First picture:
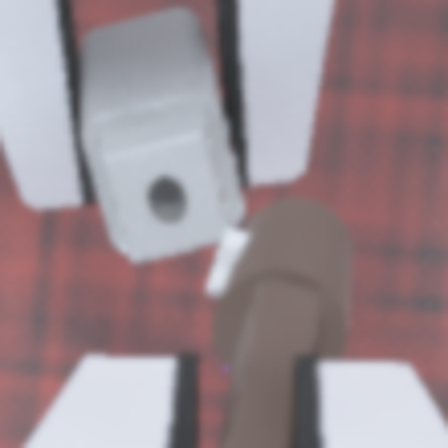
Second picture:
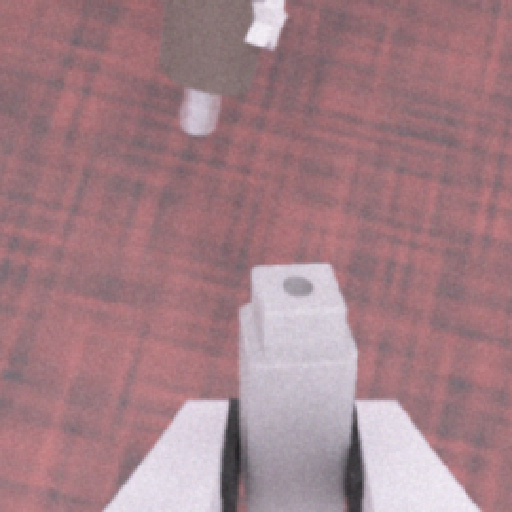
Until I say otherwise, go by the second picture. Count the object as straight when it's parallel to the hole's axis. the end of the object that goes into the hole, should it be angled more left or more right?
right
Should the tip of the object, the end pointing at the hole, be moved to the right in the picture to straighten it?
Yes
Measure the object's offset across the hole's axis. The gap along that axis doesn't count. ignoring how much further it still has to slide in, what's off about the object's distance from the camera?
it's too close
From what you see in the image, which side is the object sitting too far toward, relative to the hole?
The left
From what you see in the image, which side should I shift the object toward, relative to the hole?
The right
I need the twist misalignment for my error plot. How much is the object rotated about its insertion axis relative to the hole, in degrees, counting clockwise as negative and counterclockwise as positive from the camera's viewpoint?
-29.5°
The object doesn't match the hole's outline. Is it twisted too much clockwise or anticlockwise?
clockwise
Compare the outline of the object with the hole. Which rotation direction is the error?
Clockwise
